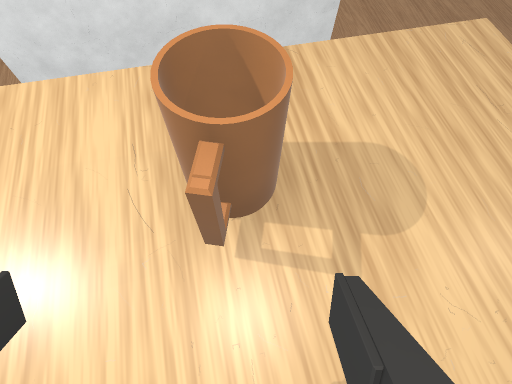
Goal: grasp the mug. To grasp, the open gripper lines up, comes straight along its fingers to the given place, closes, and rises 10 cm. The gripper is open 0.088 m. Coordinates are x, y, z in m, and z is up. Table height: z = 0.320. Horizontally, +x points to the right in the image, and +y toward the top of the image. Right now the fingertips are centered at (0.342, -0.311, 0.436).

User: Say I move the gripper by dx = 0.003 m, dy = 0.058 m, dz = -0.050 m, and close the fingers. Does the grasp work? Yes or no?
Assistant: Yes
